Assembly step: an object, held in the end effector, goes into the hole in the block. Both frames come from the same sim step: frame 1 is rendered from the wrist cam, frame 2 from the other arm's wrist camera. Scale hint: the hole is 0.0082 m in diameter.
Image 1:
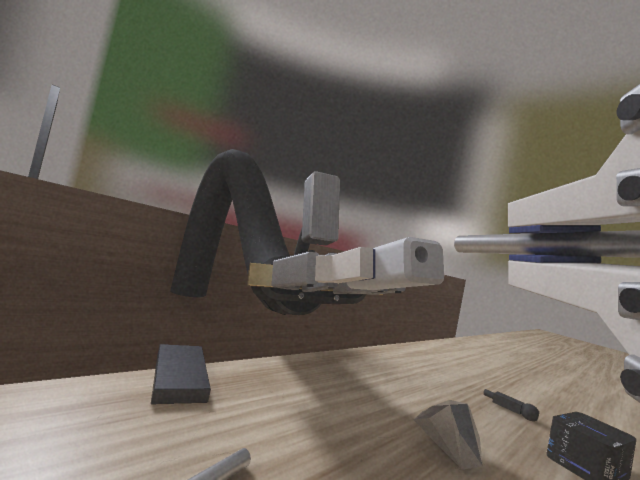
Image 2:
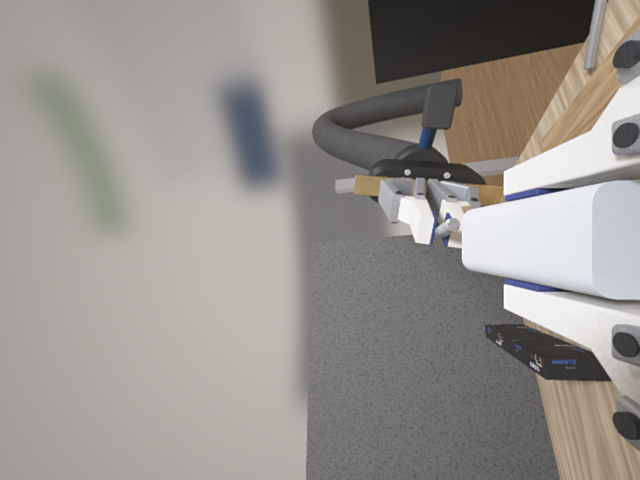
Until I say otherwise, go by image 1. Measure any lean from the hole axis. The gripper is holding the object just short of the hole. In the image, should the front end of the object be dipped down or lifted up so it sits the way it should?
down

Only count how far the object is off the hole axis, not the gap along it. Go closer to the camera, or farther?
Farther.

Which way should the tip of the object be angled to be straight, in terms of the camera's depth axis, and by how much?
Away from the camera, 3°

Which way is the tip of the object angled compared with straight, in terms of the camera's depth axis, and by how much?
Toward the camera, 3°

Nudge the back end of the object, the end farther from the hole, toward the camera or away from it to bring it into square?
Toward the camera

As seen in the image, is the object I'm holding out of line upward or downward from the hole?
upward
